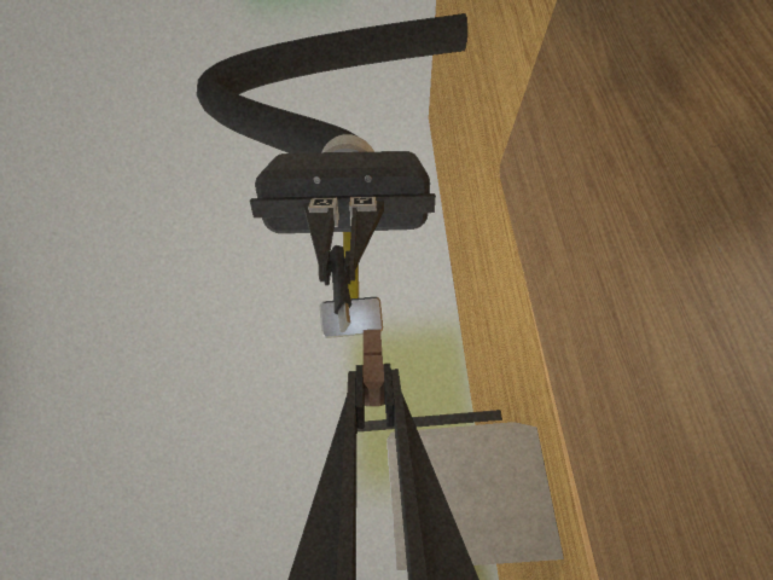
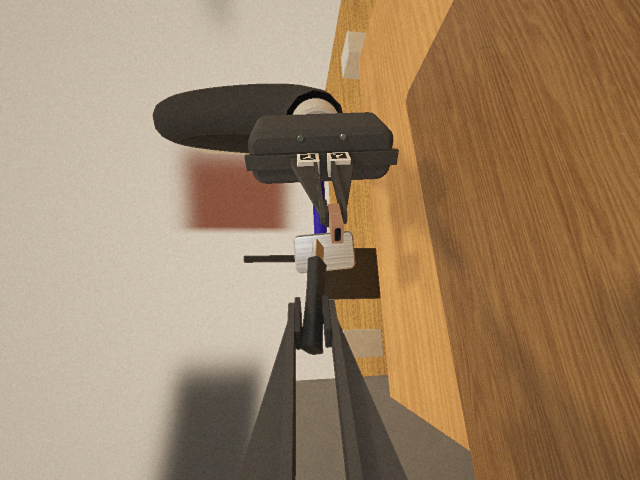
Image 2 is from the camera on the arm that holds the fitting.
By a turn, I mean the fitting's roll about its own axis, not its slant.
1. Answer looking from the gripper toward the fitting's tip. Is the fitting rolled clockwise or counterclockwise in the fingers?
Counterclockwise
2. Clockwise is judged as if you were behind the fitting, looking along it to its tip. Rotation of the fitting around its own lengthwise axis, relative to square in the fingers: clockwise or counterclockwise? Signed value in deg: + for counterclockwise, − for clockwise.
28
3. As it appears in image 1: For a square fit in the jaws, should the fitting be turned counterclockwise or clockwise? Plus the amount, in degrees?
28° counterclockwise
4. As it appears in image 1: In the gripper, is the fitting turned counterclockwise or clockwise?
Clockwise
